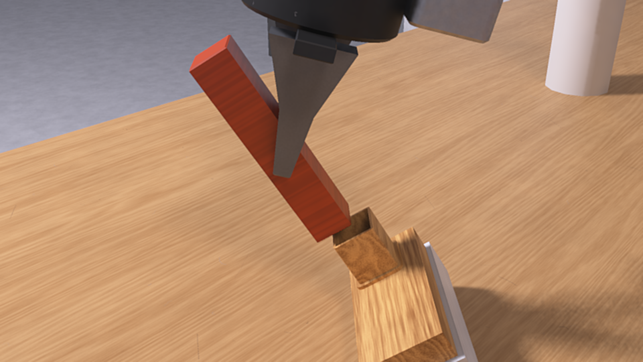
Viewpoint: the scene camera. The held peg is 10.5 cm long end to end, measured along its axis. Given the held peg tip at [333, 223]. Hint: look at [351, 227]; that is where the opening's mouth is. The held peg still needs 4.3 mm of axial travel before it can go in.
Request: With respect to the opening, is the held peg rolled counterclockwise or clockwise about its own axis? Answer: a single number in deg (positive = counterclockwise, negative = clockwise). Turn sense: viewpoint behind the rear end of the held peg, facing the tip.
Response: -0.2
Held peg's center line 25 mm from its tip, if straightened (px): [307, 186]
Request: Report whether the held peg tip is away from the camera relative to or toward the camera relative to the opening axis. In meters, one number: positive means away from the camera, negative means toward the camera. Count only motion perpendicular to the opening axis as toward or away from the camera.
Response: 0.0059
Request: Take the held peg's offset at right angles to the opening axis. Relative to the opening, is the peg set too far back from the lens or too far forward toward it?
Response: Too far back from the lens, 5.9 mm.
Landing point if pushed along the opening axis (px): [338, 230]
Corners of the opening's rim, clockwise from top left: [334, 226], [367, 208], [370, 228], [335, 246]
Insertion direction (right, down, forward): [0.52, 0.75, 0.40]
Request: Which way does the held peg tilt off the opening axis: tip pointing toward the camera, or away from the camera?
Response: Away
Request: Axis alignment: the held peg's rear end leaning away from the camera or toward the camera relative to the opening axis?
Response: Toward
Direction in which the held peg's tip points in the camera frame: [0.52, 0.74, 0.43]
